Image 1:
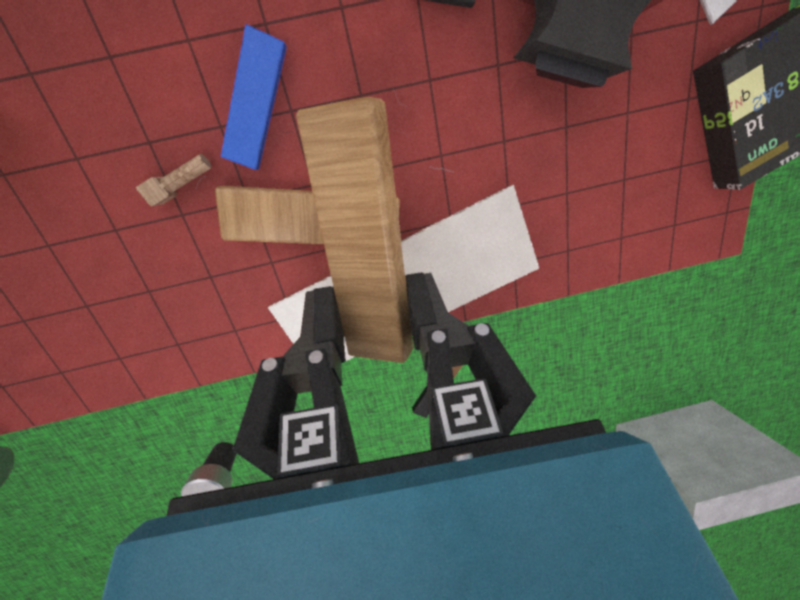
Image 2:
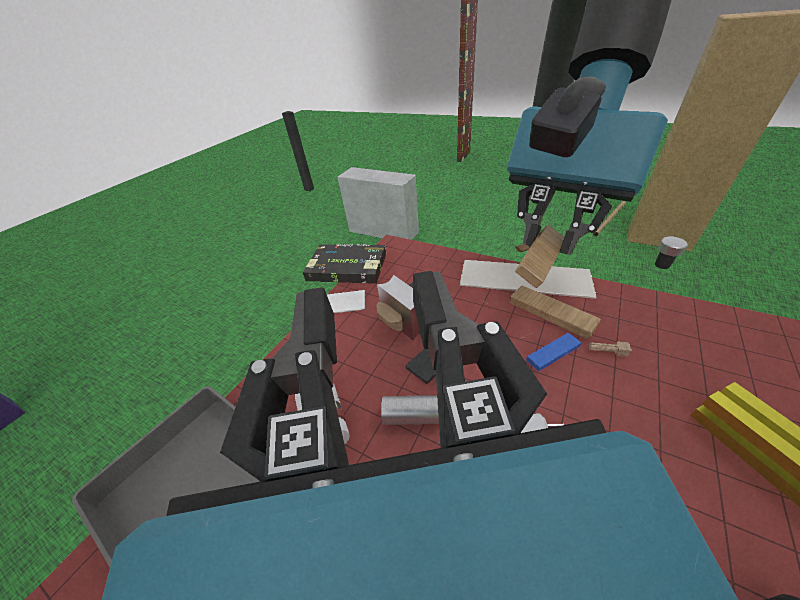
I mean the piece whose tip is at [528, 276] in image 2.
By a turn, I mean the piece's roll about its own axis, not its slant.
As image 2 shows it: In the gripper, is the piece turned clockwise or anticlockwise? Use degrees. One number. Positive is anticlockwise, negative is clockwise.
-28
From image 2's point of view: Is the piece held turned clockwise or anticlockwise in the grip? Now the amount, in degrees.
clockwise, 28°
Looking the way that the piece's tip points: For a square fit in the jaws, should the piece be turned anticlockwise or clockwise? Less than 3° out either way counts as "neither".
clockwise
